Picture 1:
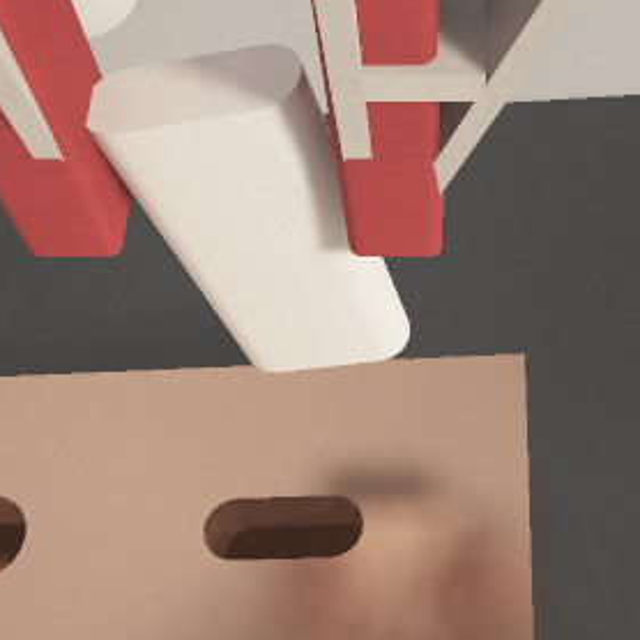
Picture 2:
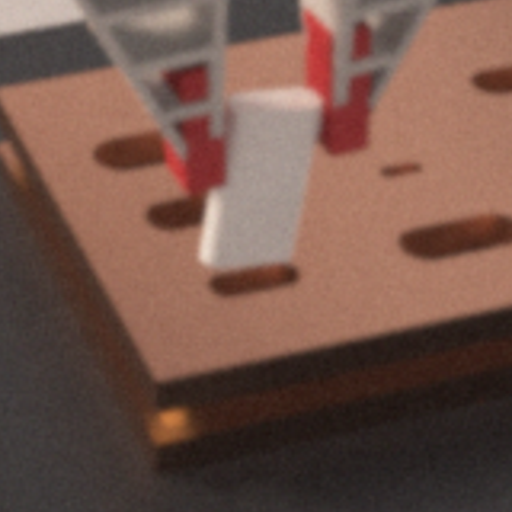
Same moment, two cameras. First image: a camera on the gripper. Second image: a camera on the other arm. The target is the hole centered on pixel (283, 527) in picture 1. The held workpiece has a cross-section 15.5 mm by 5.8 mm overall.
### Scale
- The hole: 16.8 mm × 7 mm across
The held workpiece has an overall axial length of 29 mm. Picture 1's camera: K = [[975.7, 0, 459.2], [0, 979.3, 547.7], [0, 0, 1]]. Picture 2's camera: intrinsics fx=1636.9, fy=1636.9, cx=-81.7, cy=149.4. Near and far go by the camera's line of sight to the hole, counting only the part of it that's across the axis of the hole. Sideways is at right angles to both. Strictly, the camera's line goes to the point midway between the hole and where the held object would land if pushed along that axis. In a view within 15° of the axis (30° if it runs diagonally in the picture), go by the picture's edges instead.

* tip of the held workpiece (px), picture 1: [328, 340]
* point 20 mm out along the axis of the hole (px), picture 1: [225, 430]
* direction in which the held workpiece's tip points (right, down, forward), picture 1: [0.19, 0.38, 0.91]
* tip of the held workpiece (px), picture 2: [246, 255]
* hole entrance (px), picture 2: [255, 279]
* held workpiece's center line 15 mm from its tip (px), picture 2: [261, 176]
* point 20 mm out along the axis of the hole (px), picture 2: [260, 184]
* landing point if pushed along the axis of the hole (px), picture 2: [242, 329]
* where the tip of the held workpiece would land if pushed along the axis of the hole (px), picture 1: [357, 424]
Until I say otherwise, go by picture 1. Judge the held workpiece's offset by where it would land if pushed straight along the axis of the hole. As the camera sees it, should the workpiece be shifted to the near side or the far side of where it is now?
the near side
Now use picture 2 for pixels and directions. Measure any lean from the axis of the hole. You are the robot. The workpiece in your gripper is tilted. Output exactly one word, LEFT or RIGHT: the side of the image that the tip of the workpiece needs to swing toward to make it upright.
RIGHT
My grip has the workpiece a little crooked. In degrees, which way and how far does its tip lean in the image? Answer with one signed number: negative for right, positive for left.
6°
